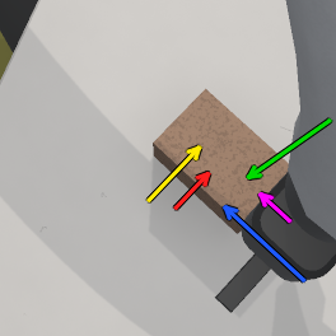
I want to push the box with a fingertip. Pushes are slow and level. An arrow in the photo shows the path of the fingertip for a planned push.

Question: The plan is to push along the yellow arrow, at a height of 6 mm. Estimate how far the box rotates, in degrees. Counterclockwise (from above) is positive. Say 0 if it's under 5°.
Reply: -37
